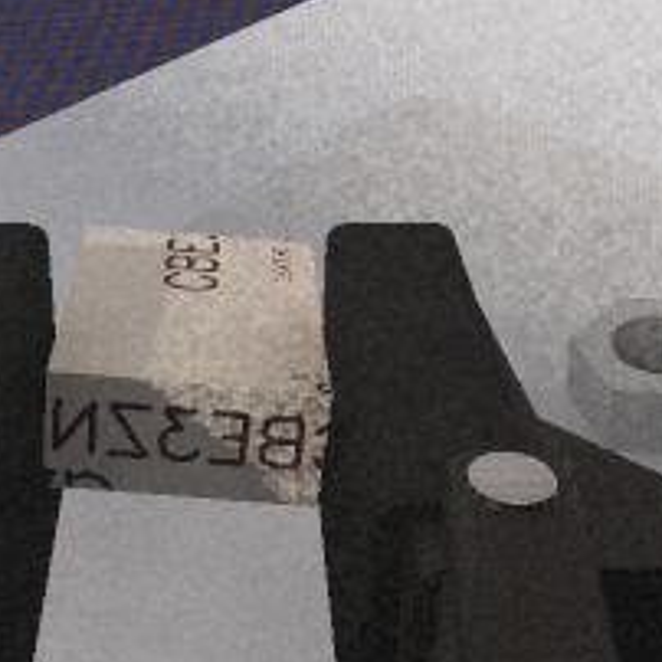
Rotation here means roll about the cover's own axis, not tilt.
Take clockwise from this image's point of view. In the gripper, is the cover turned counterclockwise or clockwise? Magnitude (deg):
5.1° clockwise
